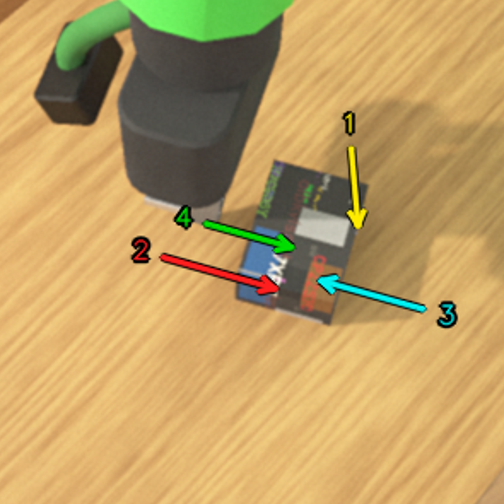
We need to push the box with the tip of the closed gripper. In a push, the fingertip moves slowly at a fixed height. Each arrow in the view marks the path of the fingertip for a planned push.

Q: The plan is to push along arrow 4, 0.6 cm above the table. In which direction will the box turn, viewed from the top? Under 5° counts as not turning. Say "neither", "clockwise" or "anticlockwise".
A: neither
